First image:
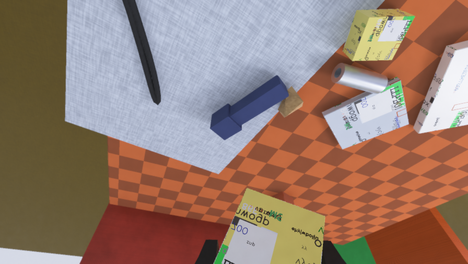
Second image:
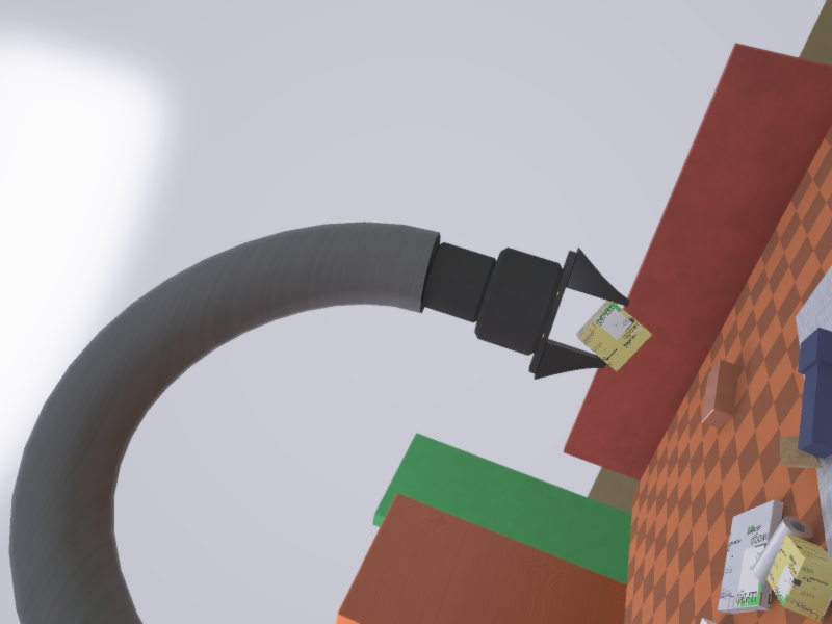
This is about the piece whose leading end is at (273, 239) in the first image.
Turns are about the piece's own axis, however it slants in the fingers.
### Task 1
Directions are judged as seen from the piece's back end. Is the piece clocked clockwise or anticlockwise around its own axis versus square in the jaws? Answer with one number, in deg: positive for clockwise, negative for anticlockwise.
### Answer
-23

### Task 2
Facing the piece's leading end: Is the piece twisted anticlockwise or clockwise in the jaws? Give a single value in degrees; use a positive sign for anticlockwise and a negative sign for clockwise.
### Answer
-23

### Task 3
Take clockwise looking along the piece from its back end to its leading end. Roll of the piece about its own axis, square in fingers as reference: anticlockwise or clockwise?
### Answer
Anticlockwise

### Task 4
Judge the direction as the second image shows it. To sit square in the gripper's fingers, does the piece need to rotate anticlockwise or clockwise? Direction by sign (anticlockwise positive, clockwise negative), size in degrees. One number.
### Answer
23
